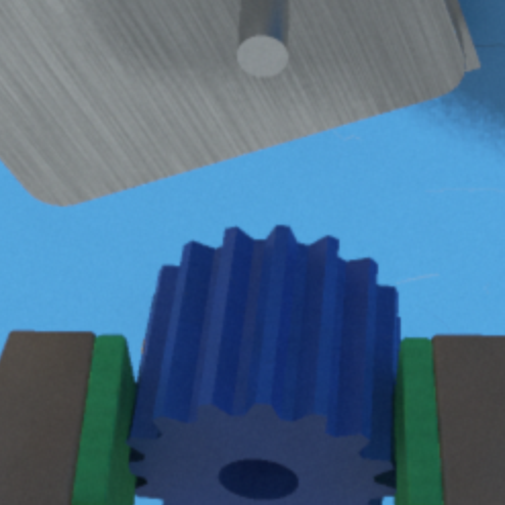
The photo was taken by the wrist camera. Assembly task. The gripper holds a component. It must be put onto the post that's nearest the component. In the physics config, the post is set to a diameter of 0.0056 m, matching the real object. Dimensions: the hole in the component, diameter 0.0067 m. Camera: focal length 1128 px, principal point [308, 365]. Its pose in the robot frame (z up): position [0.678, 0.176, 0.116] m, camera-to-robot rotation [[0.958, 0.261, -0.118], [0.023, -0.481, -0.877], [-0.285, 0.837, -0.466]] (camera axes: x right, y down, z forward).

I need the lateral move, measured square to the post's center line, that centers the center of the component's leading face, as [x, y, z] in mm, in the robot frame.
[-2.3, -0.4, 0.7]
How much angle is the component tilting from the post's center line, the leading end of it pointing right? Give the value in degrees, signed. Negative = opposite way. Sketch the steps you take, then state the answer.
Leading end at [277, 309]
10 mm back along its center line: [267, 400]
If it were straight, that would be at [274, 400]
The difference has a component of 7.3 px left
At about 11.64 px/mm, that's 7.3 / 11.64 = 0.6 mm
Its back end leans asin(0.6 / 10) = 3° that way, so its leading end points right
Final answer: 3
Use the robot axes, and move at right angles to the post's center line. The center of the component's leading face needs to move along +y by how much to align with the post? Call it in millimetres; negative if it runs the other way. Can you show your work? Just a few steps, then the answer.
Move right ≈ -2.4 mm, along [0.96, -0.03, -0.27]
Move to the far side ≈ 0.4 mm, along [0.00, -0.99, 0.13]
y: -2.4 × -0.03 + 0.4 × -0.99 = -0.3 mm
Final answer: -0.3
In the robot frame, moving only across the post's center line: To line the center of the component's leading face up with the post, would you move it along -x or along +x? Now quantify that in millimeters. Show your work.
Move right ≈ -2.4 mm, along [0.96, -0.03, -0.27]
Move to the far side ≈ 0.4 mm, along [0.00, -0.99, 0.13]
x: -2.4 × 0.96 + 0.4 × 0.0 = -2.3 mm
Final answer: 2.3 mm -x
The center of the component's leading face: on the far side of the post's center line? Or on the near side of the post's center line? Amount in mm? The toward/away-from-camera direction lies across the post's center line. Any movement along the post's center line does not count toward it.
0.4 mm to the near side
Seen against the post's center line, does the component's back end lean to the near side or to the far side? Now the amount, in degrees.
0 deg
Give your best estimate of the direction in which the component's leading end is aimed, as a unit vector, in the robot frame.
[-0.21, -0.12, -0.97]
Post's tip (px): [262, 56]
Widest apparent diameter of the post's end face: 51 px
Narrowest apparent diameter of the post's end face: 41 px
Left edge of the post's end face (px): [236, 55]
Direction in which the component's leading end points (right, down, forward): [0.07, -0.81, 0.58]
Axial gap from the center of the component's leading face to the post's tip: 35.8 mm
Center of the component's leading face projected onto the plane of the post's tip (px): [284, 54]
